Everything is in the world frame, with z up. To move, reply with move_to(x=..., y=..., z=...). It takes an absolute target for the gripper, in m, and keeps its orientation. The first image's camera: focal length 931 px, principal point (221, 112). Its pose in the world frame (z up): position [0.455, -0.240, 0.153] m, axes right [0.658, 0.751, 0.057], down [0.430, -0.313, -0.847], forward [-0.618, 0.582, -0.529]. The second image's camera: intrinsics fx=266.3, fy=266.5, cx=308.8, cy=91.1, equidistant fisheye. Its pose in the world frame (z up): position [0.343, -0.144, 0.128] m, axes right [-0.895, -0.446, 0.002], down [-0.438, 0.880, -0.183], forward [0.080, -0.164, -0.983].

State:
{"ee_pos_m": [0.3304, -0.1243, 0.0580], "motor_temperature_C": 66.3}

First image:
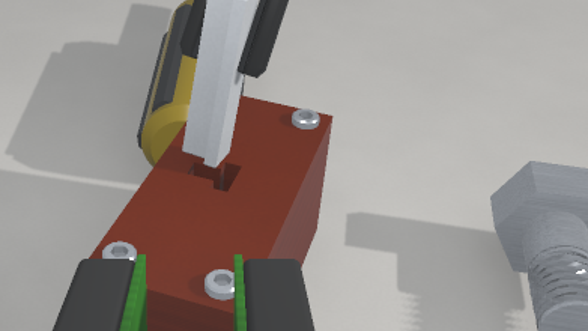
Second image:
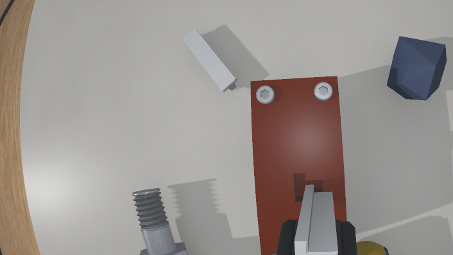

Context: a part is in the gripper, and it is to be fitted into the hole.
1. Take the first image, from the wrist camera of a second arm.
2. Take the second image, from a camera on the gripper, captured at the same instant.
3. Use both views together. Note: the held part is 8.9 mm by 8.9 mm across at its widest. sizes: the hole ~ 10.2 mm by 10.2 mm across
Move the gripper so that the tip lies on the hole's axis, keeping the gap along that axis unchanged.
move_to(x=0.3349, y=-0.1254, z=0.0580)
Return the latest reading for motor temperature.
66.3 C
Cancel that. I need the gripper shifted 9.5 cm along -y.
move_to(x=0.3304, y=-0.2193, z=0.0580)
